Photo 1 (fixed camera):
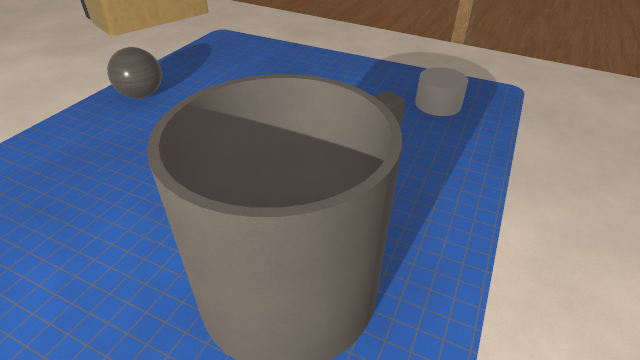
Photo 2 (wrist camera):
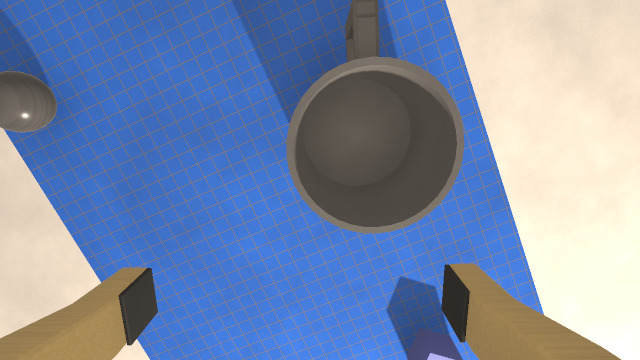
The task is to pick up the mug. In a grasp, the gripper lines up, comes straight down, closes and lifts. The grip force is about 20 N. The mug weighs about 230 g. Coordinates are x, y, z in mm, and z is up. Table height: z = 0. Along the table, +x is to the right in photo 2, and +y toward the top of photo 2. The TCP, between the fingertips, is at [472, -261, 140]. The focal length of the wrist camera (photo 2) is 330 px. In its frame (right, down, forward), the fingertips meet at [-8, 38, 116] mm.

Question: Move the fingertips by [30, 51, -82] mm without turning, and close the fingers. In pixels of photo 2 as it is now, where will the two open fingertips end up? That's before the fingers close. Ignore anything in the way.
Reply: [270, 127] and [452, 124]

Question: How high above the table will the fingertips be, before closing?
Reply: 58 mm

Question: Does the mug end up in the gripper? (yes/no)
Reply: yes

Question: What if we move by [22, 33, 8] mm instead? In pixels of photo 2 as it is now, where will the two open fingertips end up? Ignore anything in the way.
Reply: [201, 206] and [532, 201]

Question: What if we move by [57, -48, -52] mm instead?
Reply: [318, 317] and [508, 315]

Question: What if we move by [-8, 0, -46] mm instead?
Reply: [186, 237] and [392, 235]

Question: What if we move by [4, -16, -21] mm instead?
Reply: [194, 297] and [432, 294]

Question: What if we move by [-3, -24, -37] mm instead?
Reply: [193, 293] and [405, 291]

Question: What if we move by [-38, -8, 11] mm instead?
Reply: [26, 328] and [334, 325]

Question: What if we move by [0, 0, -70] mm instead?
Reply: [217, 221] and [398, 218]

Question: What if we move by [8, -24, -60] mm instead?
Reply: [228, 268] and [414, 266]
